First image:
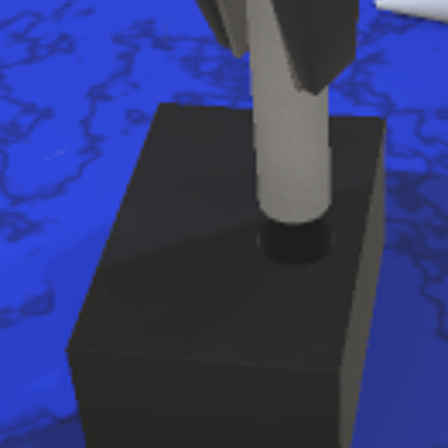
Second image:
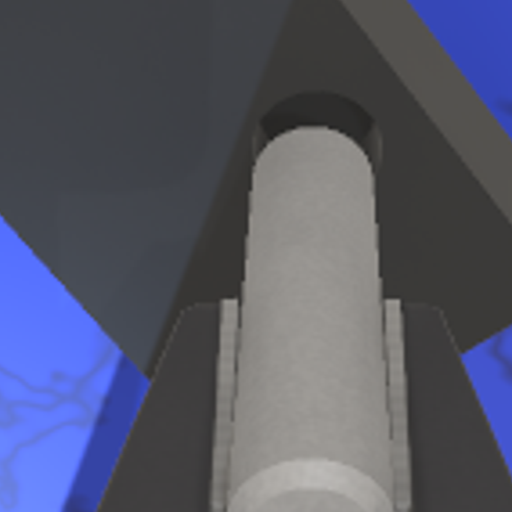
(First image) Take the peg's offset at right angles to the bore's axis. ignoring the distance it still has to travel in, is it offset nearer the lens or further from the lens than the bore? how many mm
further from the lens, 0.8 mm
